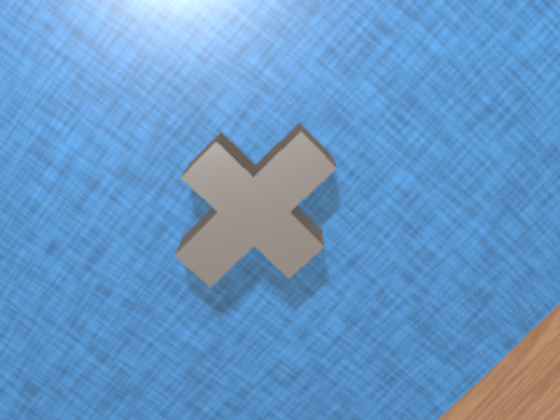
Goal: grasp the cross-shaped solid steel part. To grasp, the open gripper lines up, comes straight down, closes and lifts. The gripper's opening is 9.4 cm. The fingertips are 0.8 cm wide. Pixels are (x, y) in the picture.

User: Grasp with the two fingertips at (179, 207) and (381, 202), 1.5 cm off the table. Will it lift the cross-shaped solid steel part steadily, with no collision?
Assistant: Yes
